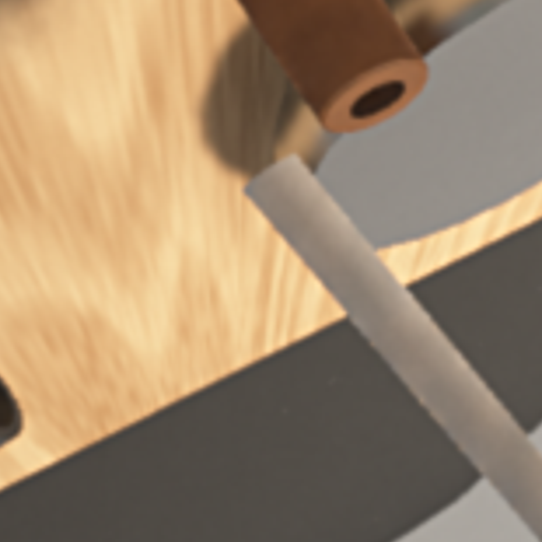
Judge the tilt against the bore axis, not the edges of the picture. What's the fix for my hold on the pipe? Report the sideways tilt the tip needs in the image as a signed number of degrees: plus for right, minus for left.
5°
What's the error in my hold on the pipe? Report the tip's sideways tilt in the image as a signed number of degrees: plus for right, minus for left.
-5°
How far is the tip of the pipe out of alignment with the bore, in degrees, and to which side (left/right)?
5 degrees, left
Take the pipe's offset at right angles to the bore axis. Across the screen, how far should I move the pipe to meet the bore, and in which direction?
13 mm to the right
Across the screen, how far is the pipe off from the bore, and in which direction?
13 mm to the left
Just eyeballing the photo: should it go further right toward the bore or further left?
It should go further right.
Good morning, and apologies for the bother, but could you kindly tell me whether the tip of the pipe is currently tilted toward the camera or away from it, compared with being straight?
Toward
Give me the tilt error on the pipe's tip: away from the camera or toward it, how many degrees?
Toward the camera, 17°
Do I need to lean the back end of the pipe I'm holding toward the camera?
Yes.
